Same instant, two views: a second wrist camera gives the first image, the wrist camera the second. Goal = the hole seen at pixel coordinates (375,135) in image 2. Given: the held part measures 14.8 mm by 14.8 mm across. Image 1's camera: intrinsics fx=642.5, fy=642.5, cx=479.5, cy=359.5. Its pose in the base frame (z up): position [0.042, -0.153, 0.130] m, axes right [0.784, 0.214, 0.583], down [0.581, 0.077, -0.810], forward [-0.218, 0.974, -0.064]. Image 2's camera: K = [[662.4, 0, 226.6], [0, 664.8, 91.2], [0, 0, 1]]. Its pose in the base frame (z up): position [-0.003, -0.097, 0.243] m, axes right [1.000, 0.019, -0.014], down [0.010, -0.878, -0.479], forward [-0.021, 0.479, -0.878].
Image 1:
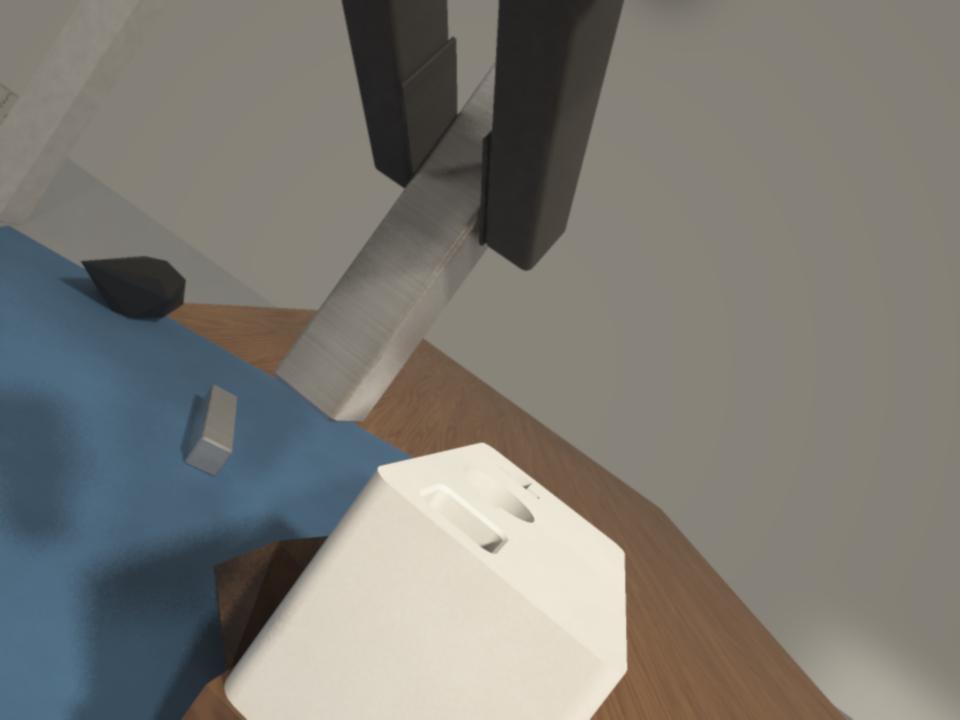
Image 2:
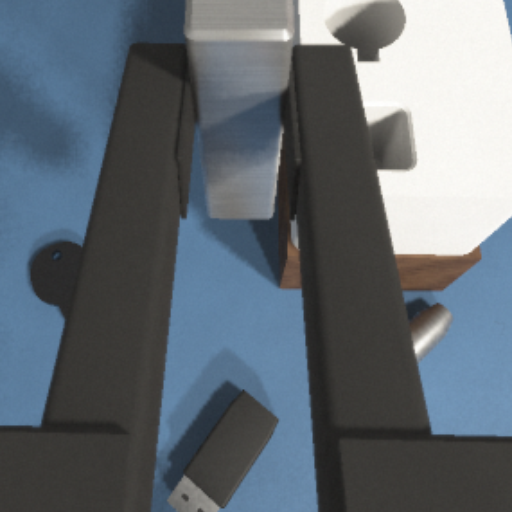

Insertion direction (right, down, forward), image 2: [0.01, 0.48, 0.88]
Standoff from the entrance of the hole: 3.6 mm
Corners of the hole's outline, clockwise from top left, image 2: (339, 104), (406, 105), (414, 168), (343, 167)

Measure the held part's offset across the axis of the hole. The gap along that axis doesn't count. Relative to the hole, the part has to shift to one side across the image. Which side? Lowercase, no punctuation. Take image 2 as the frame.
right

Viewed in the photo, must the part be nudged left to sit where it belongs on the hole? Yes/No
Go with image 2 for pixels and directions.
No
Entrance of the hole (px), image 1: (465, 516)

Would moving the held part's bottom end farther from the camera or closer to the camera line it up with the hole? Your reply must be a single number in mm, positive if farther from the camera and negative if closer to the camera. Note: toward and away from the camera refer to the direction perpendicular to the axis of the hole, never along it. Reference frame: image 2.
23.6

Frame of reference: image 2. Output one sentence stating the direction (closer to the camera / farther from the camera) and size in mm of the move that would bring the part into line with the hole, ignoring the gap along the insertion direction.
Move it 23.6 mm farther from the camera.
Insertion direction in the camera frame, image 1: [-0.58, 0.81, 0.06]
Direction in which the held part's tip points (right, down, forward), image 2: [0.02, 0.51, 0.86]
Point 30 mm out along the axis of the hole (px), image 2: (402, 73)
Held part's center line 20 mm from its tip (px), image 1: (380, 313)
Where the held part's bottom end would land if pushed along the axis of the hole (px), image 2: (240, 194)
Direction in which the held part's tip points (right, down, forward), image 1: [-0.59, 0.81, 0.03]
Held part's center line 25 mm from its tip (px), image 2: (240, 140)

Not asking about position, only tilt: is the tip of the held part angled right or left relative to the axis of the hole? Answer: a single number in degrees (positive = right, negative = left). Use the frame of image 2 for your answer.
1

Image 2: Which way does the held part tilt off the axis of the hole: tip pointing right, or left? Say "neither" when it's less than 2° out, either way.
neither
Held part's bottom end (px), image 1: (317, 401)
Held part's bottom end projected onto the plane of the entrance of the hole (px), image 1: (306, 416)
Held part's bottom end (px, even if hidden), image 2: (240, 189)

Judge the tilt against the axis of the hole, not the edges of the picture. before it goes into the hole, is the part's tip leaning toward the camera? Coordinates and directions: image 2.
yes

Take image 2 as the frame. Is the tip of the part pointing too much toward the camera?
Yes
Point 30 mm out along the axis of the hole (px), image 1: (555, 393)
